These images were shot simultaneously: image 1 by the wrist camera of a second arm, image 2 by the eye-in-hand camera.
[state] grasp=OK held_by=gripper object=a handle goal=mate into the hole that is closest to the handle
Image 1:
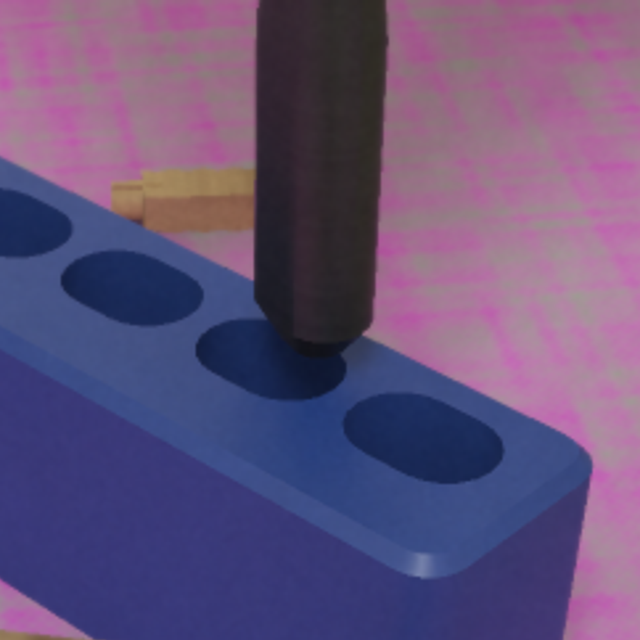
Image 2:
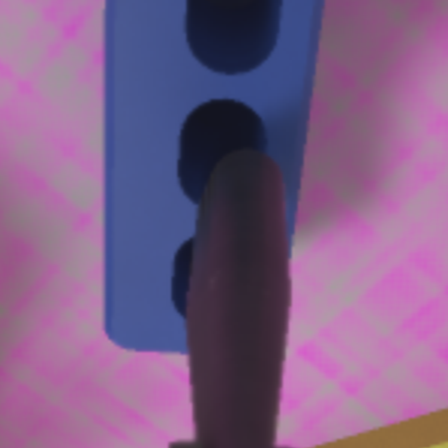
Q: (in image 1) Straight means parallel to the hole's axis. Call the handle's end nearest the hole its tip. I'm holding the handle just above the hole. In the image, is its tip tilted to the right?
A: Yes
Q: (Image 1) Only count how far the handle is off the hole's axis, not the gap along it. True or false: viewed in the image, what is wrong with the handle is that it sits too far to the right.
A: True
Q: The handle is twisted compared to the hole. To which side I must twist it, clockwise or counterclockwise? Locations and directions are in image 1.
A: Counterclockwise
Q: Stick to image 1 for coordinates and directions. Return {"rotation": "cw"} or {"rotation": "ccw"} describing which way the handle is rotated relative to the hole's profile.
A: {"rotation": "cw"}
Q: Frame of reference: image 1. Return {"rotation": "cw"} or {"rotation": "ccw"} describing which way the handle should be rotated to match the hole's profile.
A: {"rotation": "ccw"}
